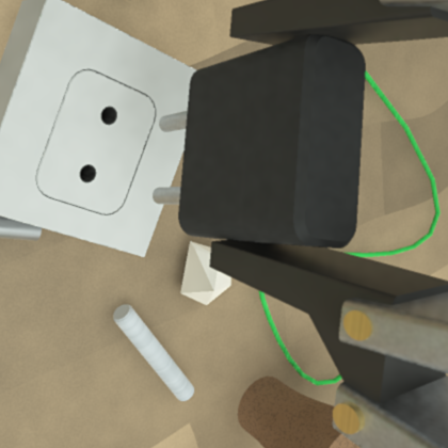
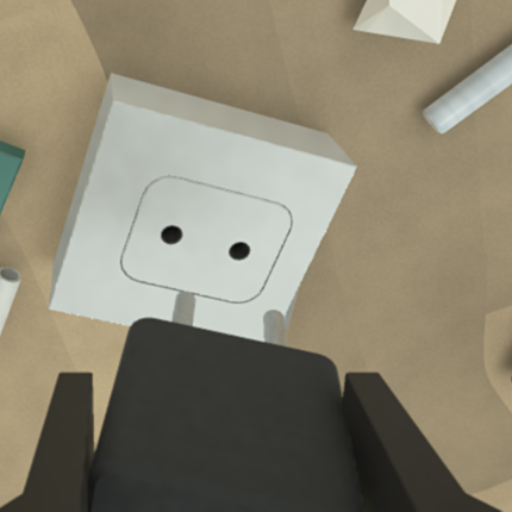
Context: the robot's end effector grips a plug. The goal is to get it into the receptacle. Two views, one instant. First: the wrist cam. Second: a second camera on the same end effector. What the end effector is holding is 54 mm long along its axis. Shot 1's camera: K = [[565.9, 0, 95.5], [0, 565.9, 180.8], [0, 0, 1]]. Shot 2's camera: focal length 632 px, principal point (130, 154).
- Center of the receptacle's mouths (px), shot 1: (98, 144)
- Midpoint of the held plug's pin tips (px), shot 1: (161, 159)
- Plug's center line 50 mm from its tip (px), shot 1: (319, 141)
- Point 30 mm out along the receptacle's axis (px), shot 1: (149, 159)
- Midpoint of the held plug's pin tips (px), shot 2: (229, 307)
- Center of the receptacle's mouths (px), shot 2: (205, 243)
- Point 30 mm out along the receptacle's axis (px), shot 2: (228, 316)
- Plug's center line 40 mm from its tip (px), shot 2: (223, 456)
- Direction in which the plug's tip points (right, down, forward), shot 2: [0.17, -0.37, 0.92]
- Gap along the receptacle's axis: 31 mm
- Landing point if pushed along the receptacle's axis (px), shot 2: (206, 233)
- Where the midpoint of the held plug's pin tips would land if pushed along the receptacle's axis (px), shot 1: (107, 144)

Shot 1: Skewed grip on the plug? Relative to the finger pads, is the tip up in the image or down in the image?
Down

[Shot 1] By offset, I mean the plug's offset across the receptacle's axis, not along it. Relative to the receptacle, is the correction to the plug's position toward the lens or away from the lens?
Toward the lens

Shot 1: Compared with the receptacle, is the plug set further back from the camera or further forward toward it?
Further back

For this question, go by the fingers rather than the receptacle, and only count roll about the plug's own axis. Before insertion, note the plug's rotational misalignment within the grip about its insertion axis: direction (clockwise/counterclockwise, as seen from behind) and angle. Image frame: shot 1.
Clockwise, 8°

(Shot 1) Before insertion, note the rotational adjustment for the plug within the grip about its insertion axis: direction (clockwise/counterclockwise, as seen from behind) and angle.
Counterclockwise, 8°

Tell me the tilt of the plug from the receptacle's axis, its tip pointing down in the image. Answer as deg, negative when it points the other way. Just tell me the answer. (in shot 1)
13

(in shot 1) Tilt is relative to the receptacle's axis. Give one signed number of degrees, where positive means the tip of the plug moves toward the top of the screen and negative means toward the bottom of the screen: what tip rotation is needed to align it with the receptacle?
13

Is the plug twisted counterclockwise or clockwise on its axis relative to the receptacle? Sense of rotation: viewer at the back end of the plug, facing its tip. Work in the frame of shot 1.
Counterclockwise

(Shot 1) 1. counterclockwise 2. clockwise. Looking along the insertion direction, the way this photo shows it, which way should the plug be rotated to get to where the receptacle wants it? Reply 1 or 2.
2
